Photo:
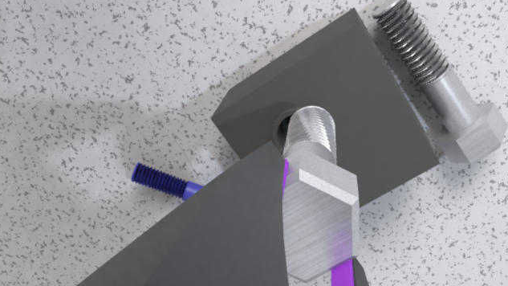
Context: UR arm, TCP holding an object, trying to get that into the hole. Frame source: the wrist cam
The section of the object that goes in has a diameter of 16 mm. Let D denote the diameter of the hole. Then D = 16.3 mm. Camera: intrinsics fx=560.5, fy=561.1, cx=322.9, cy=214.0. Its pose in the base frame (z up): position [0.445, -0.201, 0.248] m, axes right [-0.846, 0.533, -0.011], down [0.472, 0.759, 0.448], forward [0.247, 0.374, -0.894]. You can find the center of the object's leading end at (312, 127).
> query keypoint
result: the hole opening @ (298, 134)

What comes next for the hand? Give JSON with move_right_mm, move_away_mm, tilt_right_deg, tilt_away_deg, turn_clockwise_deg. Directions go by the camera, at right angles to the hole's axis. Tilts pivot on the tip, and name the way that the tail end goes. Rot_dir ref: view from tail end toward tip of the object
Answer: {"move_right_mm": -4.4, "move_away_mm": 9.3, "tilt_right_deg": 0, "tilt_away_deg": 0, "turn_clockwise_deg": 0}
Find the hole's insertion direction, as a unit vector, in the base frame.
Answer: [0.00, 0.00, -1.00]
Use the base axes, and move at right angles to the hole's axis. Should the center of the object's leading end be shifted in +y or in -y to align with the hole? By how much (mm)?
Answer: +y, 4.3 mm
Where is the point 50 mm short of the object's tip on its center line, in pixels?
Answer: (306, 187)
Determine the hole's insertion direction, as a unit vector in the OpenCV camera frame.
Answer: [0.01, -0.45, 0.89]
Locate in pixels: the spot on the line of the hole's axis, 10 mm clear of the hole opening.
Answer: (297, 143)
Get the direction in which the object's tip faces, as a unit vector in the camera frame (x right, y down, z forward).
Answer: [0.01, -0.45, 0.89]
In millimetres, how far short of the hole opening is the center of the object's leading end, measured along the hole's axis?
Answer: 18.0 mm
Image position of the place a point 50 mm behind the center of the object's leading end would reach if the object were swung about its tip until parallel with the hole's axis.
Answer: (306, 187)
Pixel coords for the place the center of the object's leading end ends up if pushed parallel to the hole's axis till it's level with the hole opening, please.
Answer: (313, 112)
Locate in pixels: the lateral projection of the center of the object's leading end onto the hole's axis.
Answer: (296, 151)
